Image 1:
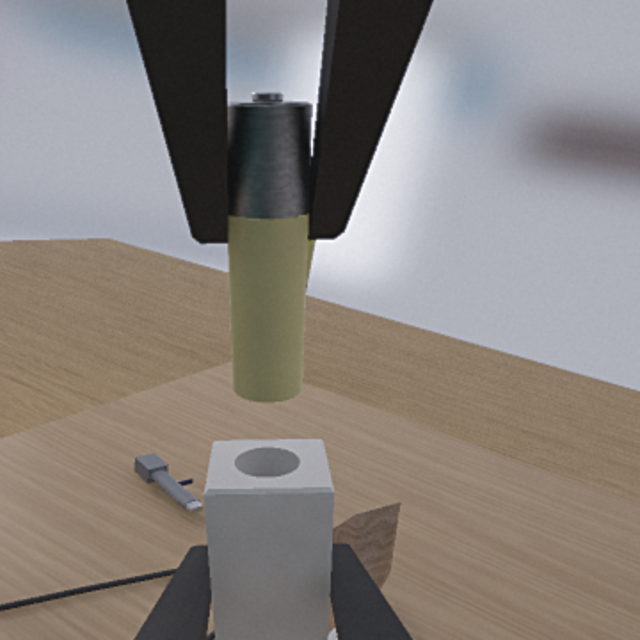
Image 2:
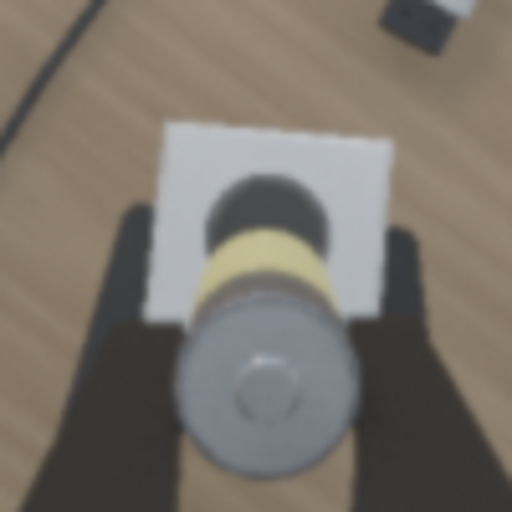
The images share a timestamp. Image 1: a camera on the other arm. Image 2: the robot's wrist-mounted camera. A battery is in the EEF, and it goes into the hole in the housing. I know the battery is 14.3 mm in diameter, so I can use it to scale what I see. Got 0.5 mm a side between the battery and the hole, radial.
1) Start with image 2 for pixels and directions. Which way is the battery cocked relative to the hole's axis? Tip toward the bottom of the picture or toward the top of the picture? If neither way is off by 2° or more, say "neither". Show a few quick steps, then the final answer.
Tip at [264, 297]
50 mm back along its center line: [267, 388]
If it were straight, that would be at [262, 316]
The difference has a component of 71.4 px toward the bottom of the picture
At about 13.27 px/mm, that's 71.4 / 13.27 = 5.4 mm
Its tail end leans asin(5.4 / 50) = 6° that way, so its tip points toward the top of the picture
So: up
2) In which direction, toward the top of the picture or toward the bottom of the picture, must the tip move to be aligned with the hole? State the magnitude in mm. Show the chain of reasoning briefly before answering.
Tip at [264, 297], hole at [267, 236]
Gap along the axis ≈ 20.4 mm
Pushed straight in, it lands at [265, 292]
Its miss has a component of 55.3 px toward the bottom of the picture
Scale that way ≈ 8.46 px/mm
Offset = 55.3 / 8.46 = 6.5 mm
So: 6.5 mm up
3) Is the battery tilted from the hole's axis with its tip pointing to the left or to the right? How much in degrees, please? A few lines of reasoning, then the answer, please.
Tip at [264, 297]
50 mm back along its center line: [267, 388]
If it were straight, that would be at [262, 316]
The difference has a component of 4.7 px to the right
At about 12.98 px/mm, that's 4.7 / 12.98 = 0.4 mm
Its tail end leans asin(0.4 / 50) = 0° that way
So: 0°
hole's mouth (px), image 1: [267, 461]
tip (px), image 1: [267, 388]
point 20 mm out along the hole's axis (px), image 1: [265, 379]
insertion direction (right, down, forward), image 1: [0.02, 0.89, 0.45]
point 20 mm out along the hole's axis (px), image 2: [267, 235]
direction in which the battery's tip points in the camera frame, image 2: [-0.02, 0.05, 1.00]
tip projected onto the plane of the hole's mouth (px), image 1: [269, 475]
